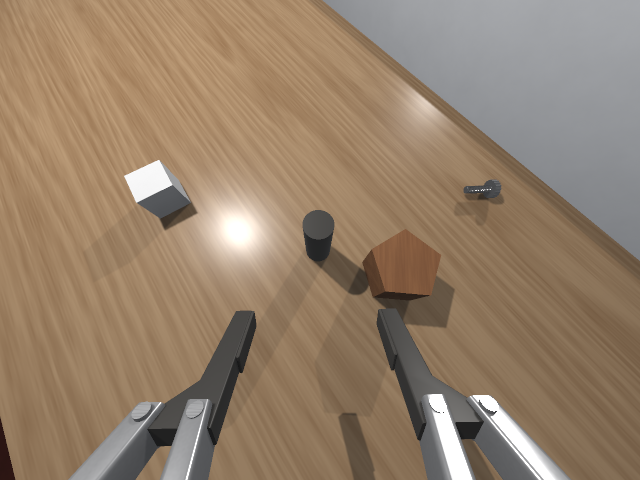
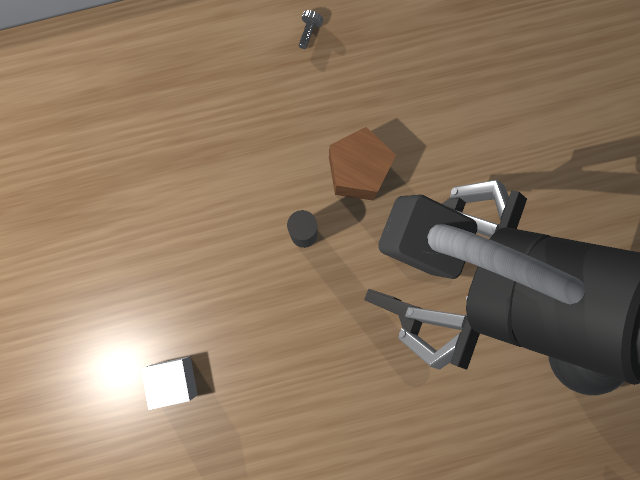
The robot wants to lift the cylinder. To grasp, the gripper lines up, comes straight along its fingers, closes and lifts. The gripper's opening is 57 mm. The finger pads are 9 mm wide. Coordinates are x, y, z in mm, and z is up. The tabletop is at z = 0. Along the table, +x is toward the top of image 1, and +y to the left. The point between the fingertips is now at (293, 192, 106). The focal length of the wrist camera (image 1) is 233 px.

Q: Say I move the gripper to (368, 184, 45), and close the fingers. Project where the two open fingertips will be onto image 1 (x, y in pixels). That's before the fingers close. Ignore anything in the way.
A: (293, 223) and (362, 223)

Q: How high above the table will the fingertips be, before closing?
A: 45 mm

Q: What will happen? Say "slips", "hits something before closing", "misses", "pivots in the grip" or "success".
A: success
